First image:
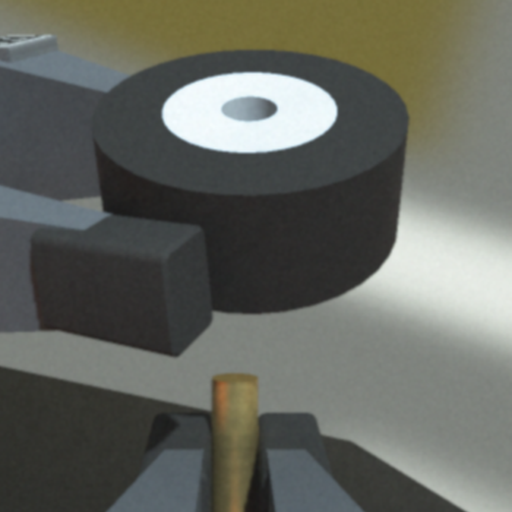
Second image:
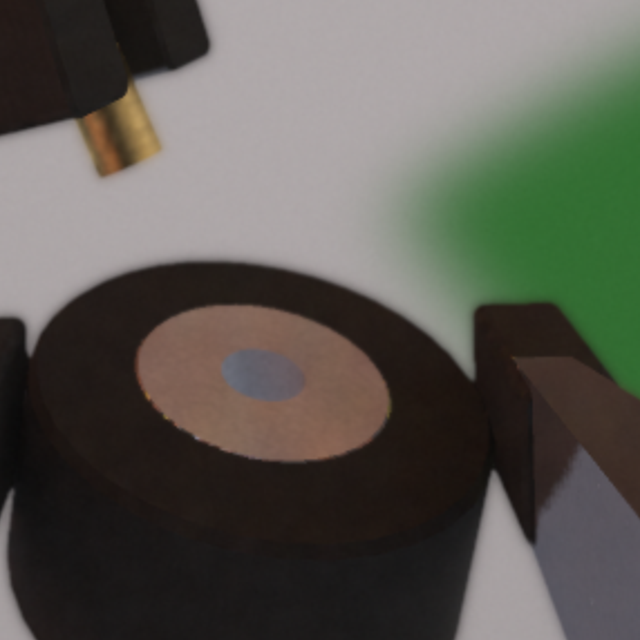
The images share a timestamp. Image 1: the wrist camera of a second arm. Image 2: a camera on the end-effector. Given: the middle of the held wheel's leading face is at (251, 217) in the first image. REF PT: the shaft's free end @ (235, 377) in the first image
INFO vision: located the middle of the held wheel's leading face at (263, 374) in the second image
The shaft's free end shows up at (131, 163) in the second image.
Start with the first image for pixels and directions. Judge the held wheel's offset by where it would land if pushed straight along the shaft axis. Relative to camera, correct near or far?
Near

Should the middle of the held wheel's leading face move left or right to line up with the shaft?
Left

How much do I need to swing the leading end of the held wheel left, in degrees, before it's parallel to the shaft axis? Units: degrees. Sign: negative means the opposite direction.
1

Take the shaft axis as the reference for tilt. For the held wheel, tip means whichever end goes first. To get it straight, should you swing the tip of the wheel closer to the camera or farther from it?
closer
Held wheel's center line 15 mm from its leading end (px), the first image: (249, 134)
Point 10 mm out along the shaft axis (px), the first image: (235, 309)
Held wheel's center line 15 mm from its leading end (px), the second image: (240, 509)
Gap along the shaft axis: 23.8 mm
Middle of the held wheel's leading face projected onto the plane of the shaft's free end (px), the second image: (165, 147)
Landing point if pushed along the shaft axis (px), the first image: (251, 373)

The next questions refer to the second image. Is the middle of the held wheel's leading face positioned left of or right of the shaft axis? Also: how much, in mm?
Right, 3.7 mm

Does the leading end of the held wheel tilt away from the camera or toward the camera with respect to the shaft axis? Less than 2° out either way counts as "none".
Toward
